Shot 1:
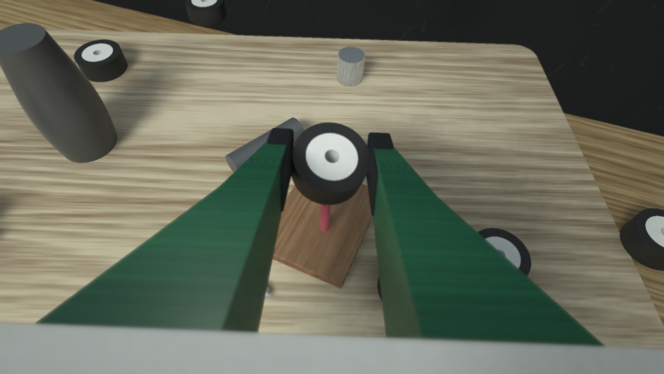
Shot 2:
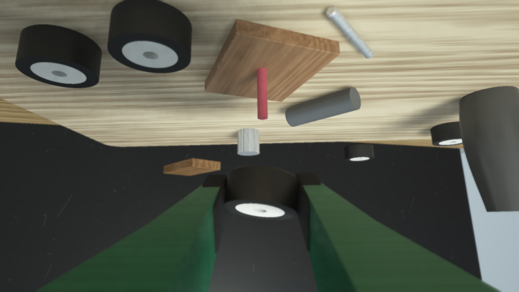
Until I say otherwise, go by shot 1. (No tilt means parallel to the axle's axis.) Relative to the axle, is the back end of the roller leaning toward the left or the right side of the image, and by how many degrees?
Toward the right side, 7 degrees
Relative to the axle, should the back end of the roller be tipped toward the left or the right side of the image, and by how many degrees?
Toward the left side, 7 degrees
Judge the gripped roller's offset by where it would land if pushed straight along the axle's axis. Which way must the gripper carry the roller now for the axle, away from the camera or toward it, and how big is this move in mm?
Away from the camera, 3.0 mm.
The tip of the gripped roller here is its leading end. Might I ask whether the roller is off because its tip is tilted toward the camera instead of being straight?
No
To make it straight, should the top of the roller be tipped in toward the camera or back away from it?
It should be tipped 13 degrees back away from the camera.
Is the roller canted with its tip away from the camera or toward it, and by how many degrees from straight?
Tip away from the camera, 13°
